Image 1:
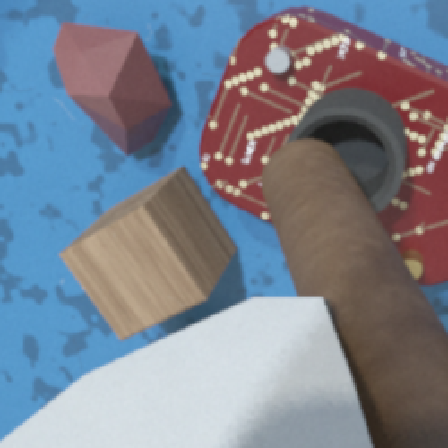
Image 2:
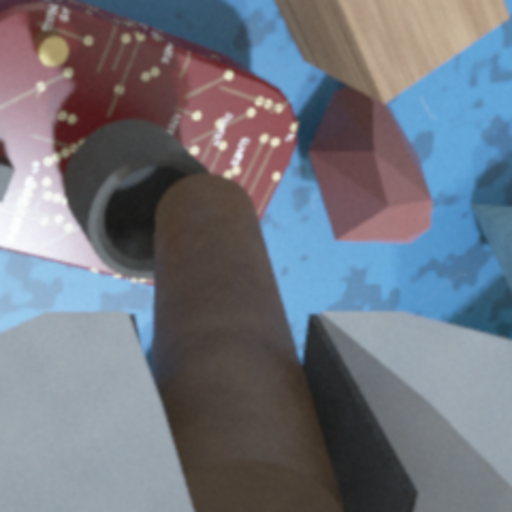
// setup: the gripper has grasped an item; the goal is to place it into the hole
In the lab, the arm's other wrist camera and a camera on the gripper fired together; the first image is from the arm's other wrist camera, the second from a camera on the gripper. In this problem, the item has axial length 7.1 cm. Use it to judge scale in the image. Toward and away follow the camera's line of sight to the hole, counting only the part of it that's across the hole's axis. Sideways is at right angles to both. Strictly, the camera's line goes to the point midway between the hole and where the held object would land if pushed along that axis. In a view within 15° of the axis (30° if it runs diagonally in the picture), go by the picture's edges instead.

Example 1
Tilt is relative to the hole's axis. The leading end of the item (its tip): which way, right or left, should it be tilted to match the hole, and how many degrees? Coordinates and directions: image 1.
Right, 21°

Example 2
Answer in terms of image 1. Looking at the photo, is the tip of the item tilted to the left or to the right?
To the left.

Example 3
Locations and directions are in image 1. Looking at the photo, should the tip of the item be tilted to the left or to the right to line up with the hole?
To the right.

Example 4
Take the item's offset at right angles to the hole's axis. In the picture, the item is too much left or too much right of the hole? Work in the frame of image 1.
Too much left

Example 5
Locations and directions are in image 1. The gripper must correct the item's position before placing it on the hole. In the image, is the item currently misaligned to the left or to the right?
To the left

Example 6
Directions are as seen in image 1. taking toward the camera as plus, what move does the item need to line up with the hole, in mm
+3.2 mm
